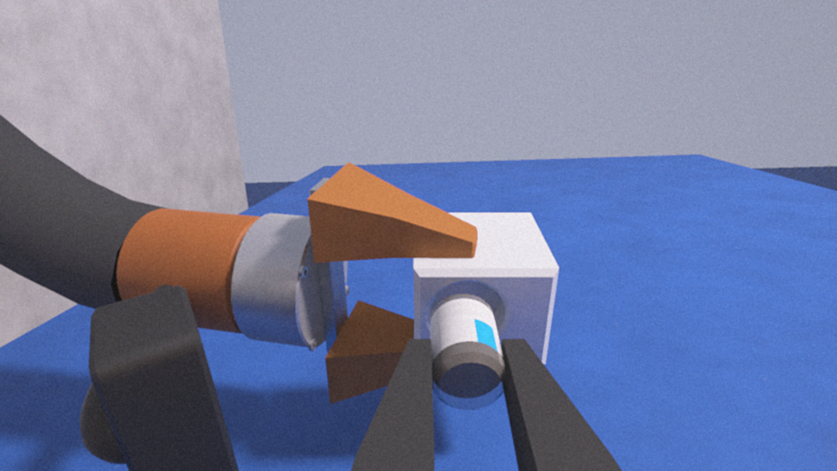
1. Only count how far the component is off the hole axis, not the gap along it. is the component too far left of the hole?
yes
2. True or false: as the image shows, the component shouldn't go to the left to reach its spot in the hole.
True
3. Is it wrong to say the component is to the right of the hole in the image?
Yes
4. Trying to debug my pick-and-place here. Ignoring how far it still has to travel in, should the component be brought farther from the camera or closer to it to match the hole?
Farther
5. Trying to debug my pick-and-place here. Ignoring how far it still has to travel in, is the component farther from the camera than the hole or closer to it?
Closer
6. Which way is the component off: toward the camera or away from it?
Toward the camera, 7.7 mm.
